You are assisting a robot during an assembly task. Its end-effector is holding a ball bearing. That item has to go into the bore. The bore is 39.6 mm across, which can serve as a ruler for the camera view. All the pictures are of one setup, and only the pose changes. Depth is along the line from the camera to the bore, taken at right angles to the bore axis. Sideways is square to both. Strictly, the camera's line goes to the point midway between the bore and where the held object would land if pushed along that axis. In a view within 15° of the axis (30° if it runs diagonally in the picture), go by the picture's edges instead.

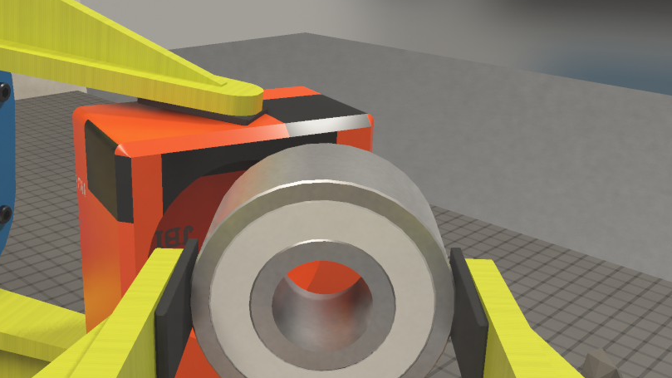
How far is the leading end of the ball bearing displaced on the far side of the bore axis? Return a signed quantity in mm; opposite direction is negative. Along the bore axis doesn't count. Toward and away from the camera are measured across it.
-8.5

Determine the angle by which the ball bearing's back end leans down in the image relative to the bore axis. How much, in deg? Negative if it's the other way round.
21
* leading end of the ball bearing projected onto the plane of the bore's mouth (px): x=242, y=195
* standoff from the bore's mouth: 31.2 mm

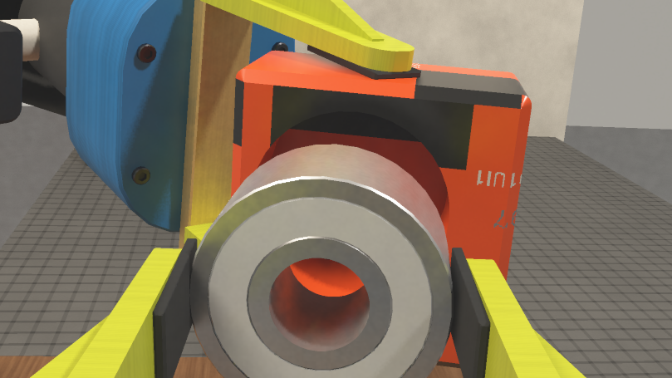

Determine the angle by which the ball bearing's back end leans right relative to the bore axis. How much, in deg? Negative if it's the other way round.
2
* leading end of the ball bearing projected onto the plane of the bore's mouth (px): x=347, y=209
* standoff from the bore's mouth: 24.8 mm

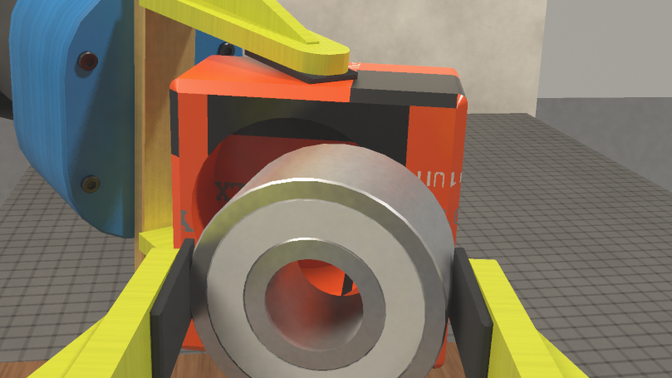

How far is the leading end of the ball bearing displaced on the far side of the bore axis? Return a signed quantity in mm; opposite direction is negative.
-4.9

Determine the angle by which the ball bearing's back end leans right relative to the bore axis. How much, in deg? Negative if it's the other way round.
-6
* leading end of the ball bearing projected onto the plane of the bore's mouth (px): x=348, y=209
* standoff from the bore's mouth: 22.7 mm

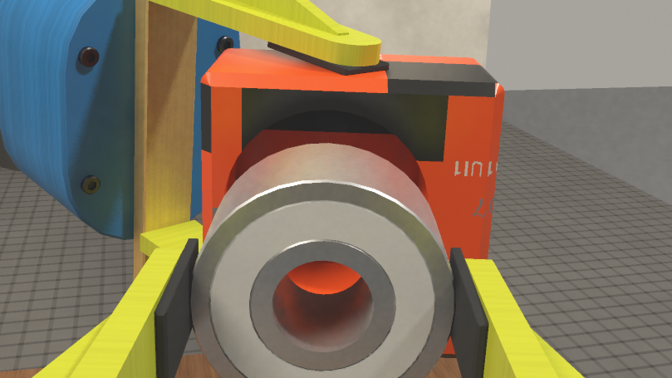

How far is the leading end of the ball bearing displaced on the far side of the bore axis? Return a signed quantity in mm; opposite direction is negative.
0.0

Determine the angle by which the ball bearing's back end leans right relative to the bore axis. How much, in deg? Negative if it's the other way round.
0
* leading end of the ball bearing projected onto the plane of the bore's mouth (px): x=326, y=210
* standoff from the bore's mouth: 21.4 mm

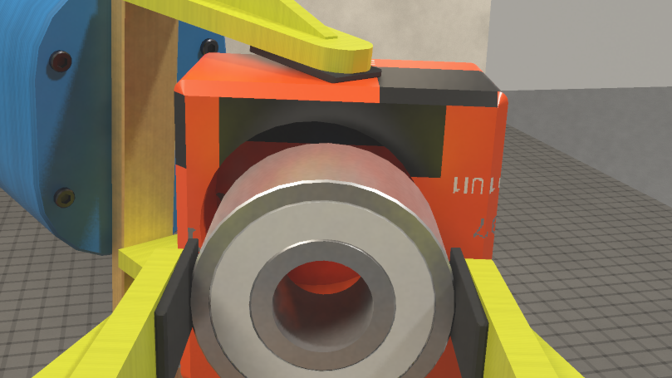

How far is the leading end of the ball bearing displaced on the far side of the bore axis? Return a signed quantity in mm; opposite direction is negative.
1.1

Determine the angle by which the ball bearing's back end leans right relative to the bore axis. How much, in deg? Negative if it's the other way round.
0
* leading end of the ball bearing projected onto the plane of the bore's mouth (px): x=325, y=236
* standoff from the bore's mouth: 7.7 mm
